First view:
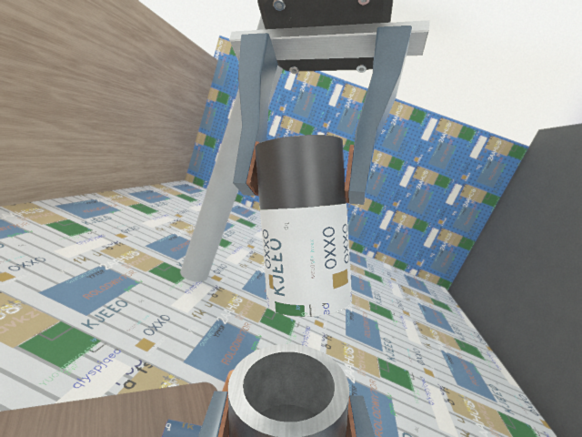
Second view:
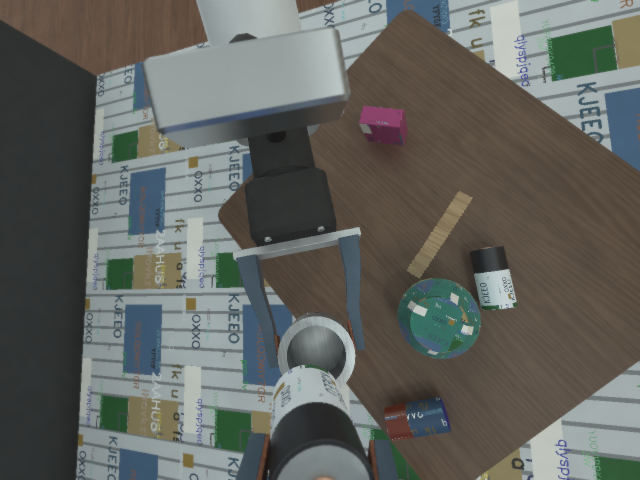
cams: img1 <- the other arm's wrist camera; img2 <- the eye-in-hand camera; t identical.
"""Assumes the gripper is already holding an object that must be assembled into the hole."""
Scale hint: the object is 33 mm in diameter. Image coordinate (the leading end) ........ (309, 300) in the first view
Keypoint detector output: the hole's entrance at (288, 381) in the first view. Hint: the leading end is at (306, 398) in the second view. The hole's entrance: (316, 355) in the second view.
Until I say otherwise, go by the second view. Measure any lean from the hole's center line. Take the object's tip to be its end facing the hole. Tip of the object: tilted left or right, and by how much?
Left by 7°

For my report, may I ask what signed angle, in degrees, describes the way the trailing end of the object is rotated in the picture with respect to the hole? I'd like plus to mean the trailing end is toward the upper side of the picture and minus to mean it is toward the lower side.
-8°

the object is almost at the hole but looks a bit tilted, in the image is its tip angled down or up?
its tip is angled up.

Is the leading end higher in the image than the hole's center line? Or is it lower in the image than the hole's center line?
lower

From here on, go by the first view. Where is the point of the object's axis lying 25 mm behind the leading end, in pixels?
(305, 237)

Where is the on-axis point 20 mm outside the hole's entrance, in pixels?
(290, 333)

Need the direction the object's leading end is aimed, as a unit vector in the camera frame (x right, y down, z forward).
[0.07, 0.99, 0.07]

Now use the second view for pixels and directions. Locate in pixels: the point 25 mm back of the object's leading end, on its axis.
(311, 427)

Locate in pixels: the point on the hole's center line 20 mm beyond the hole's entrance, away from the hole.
(315, 364)

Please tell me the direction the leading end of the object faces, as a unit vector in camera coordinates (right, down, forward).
[-0.12, 0.00, 0.99]

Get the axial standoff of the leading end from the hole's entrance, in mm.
25.9

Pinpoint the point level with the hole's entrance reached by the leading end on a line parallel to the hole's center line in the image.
(308, 382)

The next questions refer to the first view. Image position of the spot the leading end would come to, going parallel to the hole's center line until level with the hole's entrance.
(306, 357)

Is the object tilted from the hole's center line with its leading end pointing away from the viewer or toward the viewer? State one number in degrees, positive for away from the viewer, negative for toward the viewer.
-9
